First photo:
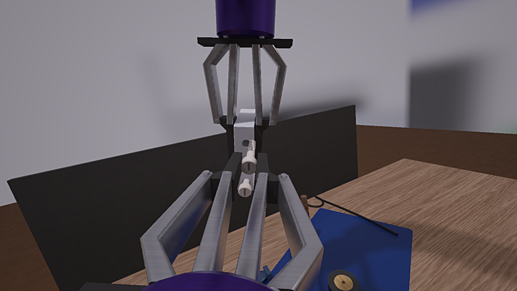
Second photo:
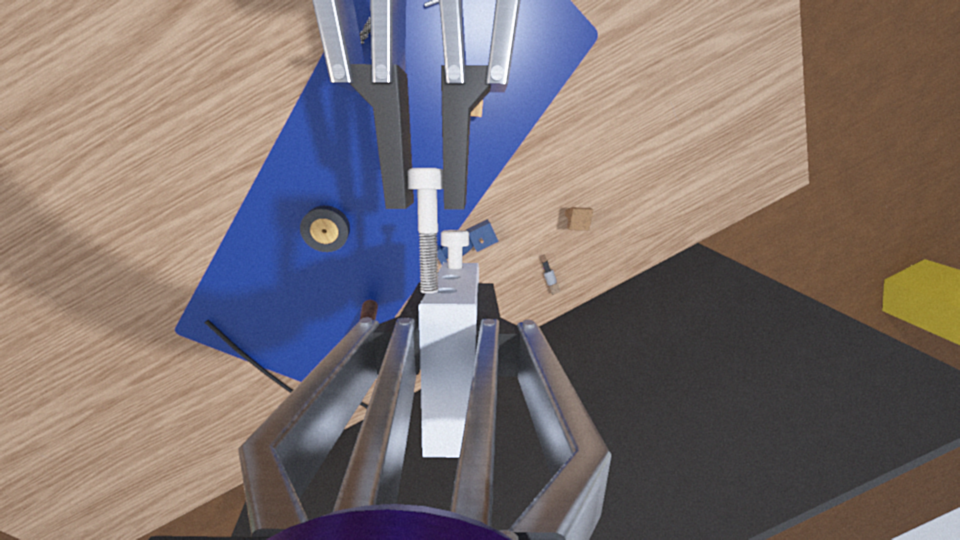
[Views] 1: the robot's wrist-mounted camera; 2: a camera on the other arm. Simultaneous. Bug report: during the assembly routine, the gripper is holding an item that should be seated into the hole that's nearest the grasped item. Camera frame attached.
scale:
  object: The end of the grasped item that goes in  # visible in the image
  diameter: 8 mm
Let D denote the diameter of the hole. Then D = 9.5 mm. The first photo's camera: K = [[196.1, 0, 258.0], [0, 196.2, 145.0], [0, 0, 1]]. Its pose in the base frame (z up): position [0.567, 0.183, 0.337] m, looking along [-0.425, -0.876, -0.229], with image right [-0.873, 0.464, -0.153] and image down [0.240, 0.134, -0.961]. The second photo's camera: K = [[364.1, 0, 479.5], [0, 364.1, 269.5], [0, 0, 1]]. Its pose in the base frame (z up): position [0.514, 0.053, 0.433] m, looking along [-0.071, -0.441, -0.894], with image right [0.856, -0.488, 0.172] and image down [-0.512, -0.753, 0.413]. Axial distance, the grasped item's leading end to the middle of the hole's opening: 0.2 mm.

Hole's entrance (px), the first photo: (246, 143)
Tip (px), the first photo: (252, 142)
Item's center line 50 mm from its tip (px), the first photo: (248, 167)
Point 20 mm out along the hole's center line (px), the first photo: (244, 152)
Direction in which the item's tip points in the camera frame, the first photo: [0.04, -0.45, 0.89]
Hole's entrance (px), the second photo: (446, 290)
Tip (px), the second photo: (429, 290)
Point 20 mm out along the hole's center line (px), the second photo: (445, 245)
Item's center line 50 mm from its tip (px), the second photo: (426, 171)
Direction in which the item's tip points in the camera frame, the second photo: [0.00, 0.98, 0.21]
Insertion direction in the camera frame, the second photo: [-0.01, 0.98, 0.21]
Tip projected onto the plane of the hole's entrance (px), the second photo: (429, 291)
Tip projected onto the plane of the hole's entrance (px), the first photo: (252, 142)
